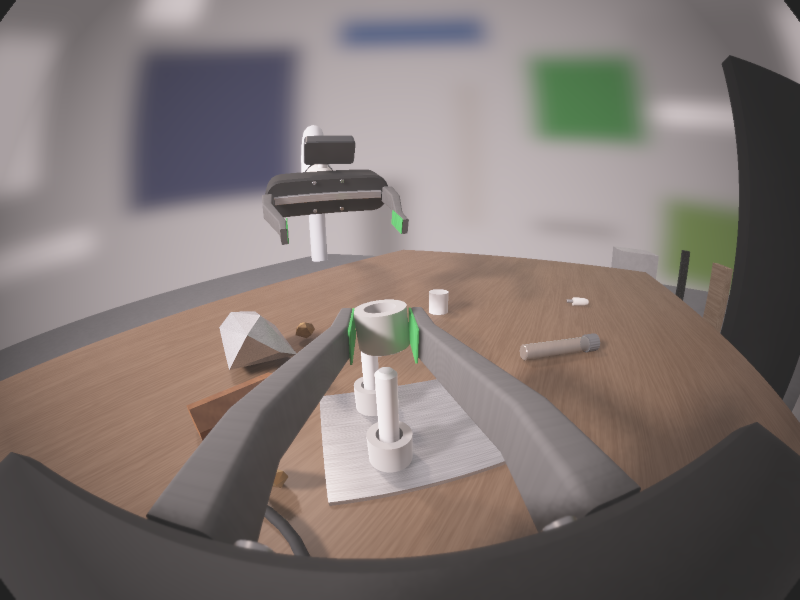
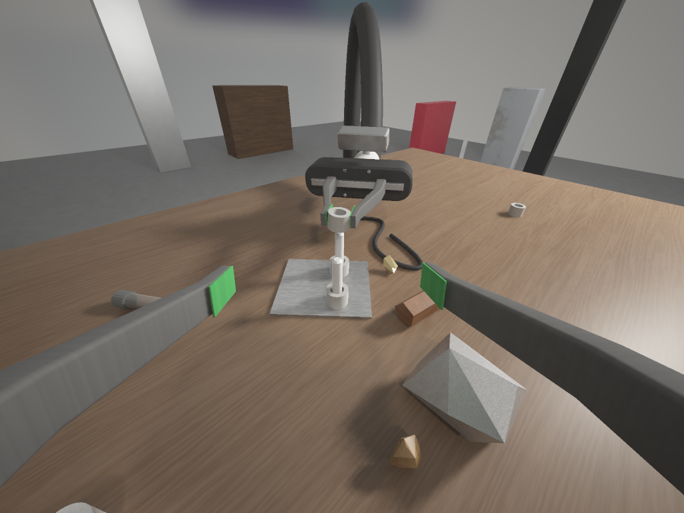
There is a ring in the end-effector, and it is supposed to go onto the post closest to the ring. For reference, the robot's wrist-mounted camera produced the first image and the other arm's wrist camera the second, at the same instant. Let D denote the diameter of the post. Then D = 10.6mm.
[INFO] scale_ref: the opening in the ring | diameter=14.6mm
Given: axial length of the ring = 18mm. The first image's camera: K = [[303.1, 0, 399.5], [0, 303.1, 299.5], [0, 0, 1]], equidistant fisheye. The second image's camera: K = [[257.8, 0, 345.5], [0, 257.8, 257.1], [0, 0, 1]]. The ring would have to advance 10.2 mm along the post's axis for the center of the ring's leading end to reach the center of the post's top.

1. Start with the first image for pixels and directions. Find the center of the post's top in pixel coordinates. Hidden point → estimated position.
[385, 370]
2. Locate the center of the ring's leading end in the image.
[384, 344]
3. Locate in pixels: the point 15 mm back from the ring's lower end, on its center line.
[380, 314]
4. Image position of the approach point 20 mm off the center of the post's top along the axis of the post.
[383, 330]
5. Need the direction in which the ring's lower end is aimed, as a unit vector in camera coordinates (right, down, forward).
[0.11, 0.95, 0.28]
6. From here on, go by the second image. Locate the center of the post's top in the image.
[339, 232]
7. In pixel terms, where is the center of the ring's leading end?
[338, 227]
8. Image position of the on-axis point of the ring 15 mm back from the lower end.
[339, 214]
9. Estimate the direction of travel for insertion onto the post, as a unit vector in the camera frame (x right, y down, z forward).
[-0.02, 0.81, 0.58]
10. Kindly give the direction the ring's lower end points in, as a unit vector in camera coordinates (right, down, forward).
[-0.10, 0.80, 0.59]
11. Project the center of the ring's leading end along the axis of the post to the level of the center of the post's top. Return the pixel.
[338, 235]
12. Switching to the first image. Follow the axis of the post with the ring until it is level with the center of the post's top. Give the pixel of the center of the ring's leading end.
[385, 363]
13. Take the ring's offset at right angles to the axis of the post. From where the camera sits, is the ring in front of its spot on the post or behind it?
behind
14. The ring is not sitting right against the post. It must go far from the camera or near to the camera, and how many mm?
Near to the camera, by 6.4 mm.
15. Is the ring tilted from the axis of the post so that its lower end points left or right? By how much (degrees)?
Right, 5 degrees
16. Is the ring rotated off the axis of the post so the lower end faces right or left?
Right
